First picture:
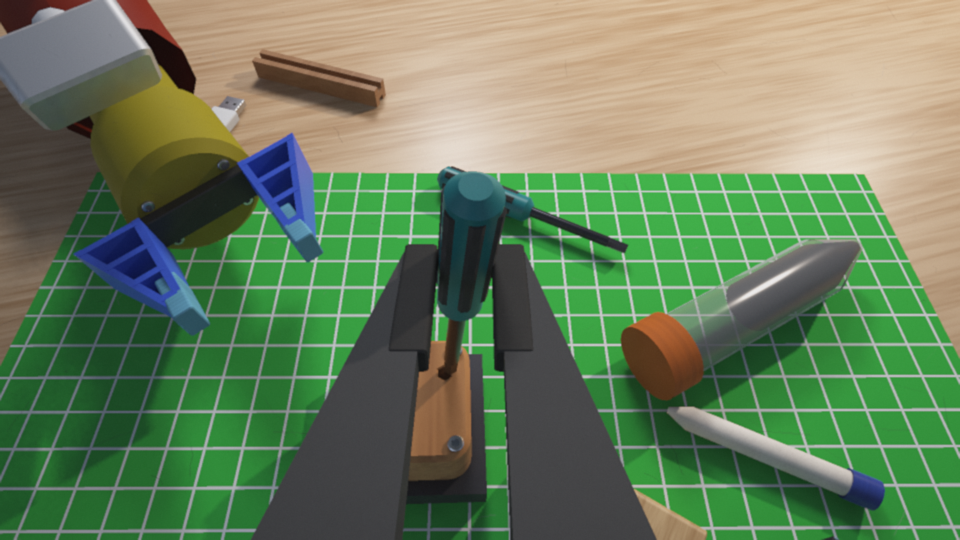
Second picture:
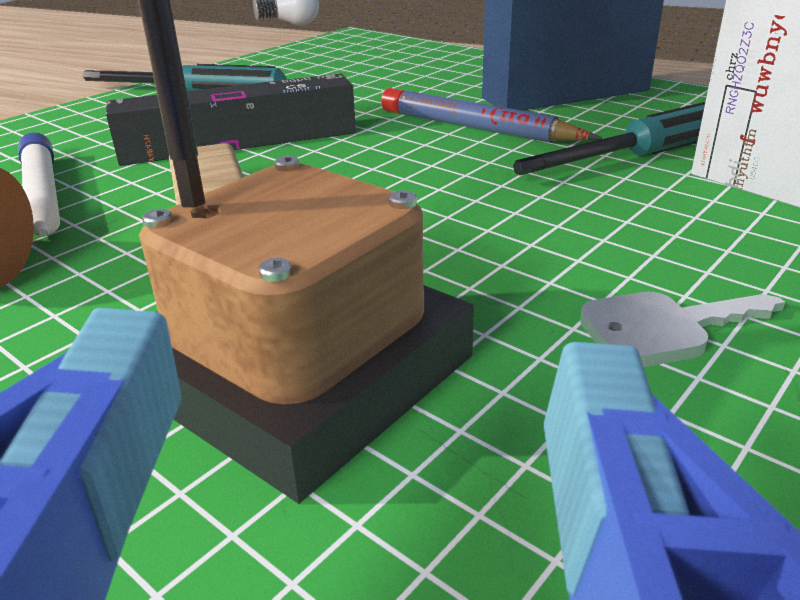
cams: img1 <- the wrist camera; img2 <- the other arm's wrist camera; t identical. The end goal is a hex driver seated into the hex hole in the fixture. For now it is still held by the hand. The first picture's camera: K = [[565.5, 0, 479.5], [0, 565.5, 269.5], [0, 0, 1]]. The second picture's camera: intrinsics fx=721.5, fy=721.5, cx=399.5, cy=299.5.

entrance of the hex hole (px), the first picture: (444, 372)
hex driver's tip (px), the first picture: (450, 368)
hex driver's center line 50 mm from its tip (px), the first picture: (458, 309)
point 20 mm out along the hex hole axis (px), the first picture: (442, 349)
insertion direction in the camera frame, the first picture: [-0.01, 0.55, 0.83]
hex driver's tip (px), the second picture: (193, 204)
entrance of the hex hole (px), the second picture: (206, 211)
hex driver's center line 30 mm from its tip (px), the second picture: (164, 51)
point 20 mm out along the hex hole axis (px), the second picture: (188, 116)
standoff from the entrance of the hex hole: 2 mm
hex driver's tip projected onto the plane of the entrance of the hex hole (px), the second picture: (194, 210)
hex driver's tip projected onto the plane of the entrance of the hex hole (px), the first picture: (450, 369)

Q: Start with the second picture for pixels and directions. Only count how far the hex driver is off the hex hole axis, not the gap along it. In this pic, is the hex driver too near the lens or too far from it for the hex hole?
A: Too far

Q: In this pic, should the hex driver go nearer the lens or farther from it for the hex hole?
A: Nearer

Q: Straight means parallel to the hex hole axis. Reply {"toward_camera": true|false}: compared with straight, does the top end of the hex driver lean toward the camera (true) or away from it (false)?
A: {"toward_camera": false}

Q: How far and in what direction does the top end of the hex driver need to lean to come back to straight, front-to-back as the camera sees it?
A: 6° toward the camera
